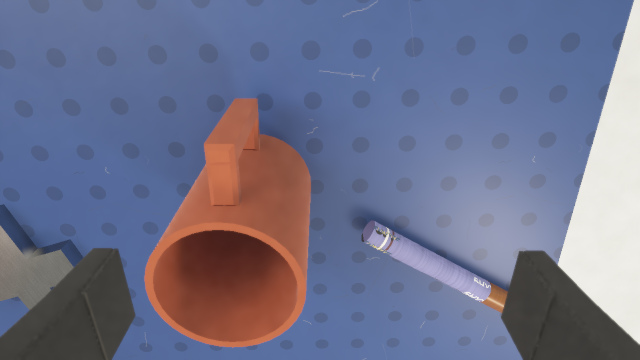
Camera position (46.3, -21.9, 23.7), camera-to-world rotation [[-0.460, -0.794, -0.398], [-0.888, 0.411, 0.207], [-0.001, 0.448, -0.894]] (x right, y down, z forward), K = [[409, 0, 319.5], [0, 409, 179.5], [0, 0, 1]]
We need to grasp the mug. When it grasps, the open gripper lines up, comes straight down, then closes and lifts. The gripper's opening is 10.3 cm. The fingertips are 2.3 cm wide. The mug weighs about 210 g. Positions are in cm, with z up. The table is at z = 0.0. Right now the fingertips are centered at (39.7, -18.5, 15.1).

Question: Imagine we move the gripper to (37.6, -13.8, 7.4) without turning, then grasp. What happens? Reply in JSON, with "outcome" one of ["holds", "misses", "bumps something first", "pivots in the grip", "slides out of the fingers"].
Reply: {"outcome": "holds"}

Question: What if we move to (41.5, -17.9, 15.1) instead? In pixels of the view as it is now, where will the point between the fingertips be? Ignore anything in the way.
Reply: (264, 242)

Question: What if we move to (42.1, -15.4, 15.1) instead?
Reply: (173, 263)
